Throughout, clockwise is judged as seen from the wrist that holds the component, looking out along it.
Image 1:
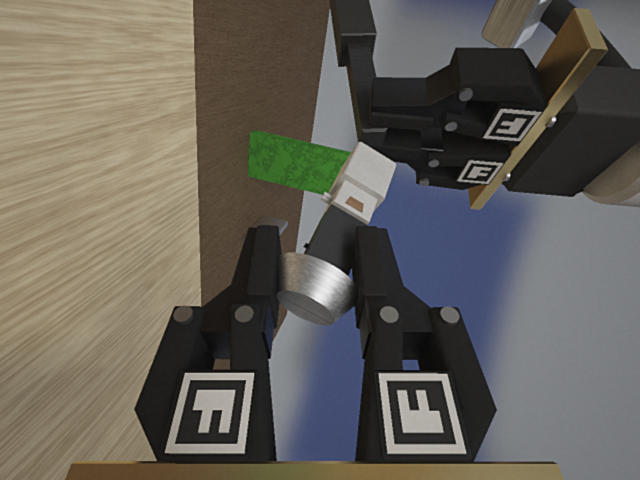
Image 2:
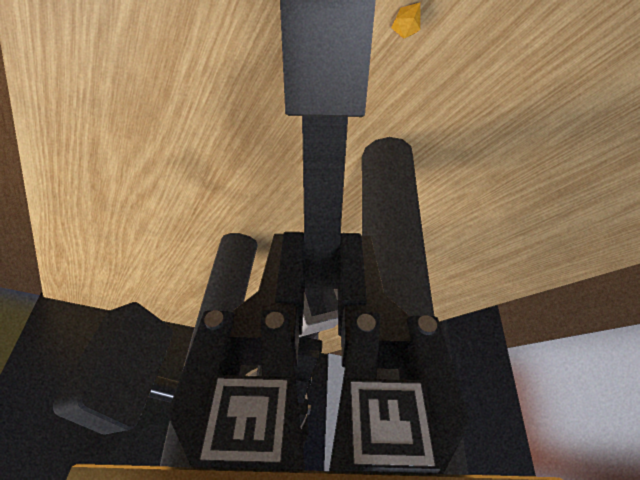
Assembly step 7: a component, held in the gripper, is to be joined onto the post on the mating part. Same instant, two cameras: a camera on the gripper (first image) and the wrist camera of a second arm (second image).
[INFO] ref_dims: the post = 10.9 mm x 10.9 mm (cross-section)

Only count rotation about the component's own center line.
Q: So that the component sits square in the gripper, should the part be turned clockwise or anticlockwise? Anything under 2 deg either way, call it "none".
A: Anticlockwise
